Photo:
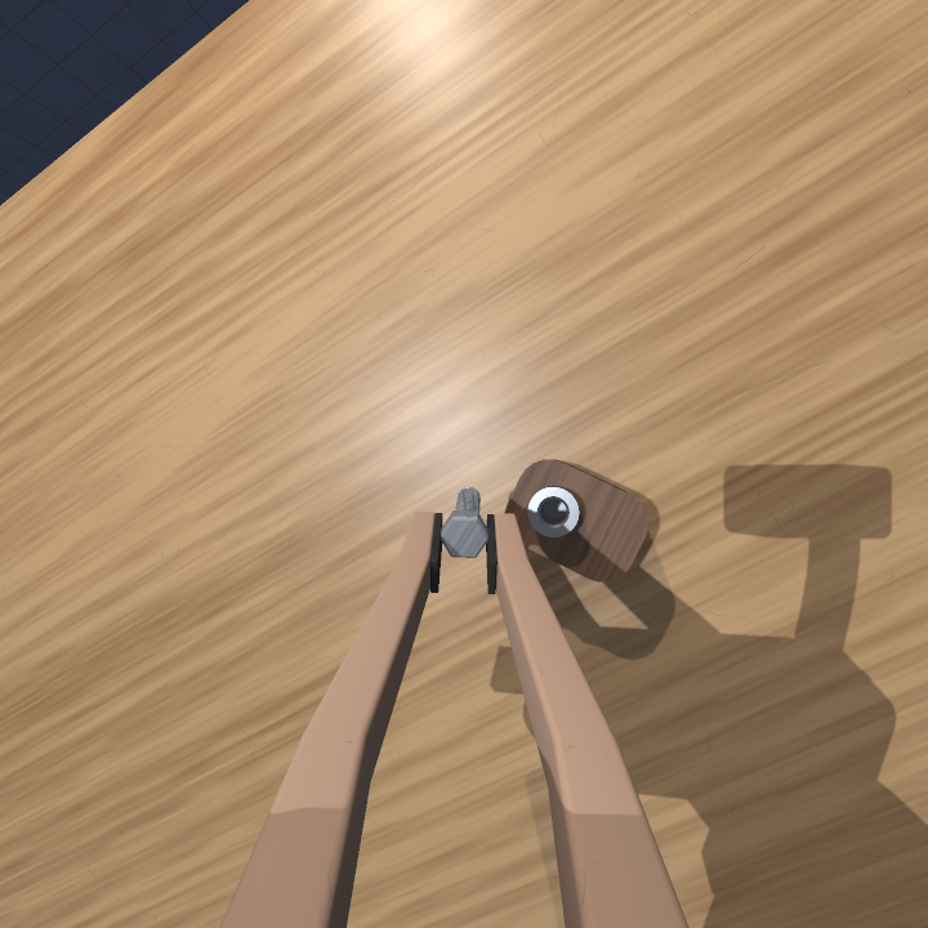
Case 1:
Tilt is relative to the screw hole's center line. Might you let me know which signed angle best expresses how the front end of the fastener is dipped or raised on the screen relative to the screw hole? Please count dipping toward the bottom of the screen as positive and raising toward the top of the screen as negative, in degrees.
-14°
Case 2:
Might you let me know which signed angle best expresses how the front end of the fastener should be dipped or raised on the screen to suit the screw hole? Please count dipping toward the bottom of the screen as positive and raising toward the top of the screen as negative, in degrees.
+14°
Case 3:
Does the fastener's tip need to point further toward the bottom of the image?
Yes
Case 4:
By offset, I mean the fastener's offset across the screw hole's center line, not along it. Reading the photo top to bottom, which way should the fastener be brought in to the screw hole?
Toward the bottom
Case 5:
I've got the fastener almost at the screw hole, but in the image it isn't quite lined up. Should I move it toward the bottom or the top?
bottom
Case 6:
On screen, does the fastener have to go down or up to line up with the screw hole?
Down
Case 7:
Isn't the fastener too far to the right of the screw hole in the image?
No
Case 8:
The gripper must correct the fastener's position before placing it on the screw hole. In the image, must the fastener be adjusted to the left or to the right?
To the right
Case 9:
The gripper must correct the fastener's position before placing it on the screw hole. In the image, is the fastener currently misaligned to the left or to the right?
To the left
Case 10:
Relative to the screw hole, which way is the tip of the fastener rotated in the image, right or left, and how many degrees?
Left, 9 degrees
